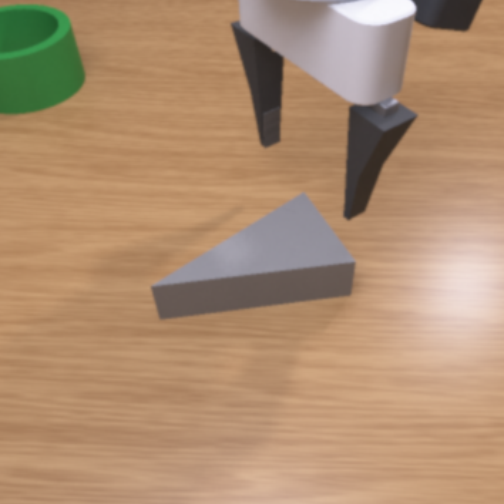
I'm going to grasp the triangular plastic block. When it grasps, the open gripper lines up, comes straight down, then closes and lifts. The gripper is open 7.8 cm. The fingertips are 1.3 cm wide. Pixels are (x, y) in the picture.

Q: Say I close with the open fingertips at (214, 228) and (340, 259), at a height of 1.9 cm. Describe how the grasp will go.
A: A finger hits the triangular plastic block on the way in.
